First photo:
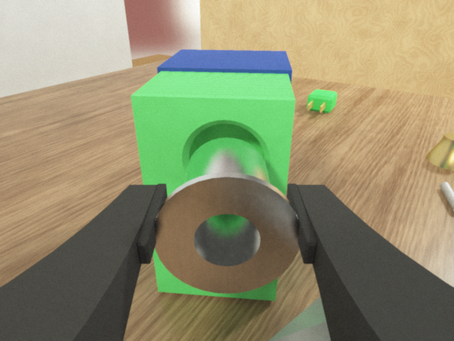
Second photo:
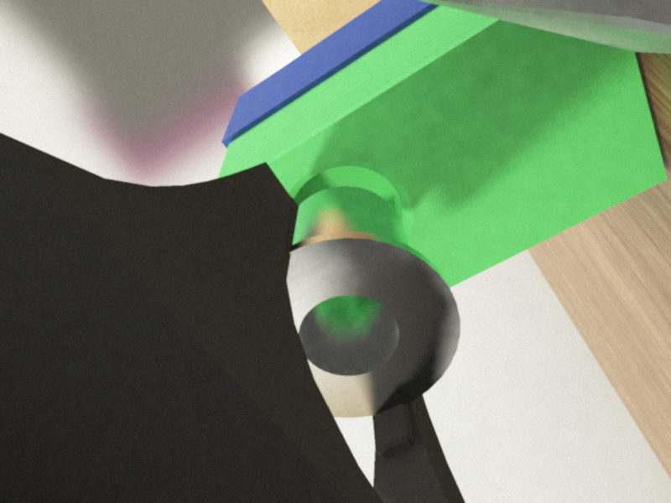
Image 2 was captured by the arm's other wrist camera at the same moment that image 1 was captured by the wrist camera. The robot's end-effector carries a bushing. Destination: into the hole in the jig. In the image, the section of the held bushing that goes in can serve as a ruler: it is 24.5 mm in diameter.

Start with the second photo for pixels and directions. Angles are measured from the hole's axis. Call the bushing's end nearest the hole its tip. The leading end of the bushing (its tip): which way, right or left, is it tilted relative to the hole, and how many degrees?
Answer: Right, 3°
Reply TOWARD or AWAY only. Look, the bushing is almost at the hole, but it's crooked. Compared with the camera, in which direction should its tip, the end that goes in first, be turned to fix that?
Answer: TOWARD
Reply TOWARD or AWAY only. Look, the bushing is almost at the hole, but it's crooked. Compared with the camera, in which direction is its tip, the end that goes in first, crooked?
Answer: AWAY
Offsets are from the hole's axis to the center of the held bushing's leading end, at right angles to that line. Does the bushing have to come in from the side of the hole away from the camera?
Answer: No
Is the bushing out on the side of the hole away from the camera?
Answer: No
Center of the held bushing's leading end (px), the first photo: (227,174)
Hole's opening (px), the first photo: (225,162)
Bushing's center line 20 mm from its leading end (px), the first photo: (227,212)
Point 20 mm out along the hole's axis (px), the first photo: (218,194)
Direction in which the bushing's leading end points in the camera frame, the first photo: [0.00, -0.47, 0.88]
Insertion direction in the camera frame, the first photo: [0.10, -0.48, 0.87]
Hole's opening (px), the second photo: (347,223)
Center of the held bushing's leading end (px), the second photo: (345,242)
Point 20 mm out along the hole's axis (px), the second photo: (355,275)
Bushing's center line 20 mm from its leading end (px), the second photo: (347,296)
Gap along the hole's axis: 9.5 mm
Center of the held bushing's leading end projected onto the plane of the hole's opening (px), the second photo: (341,220)
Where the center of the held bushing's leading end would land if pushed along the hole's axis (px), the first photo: (229,160)
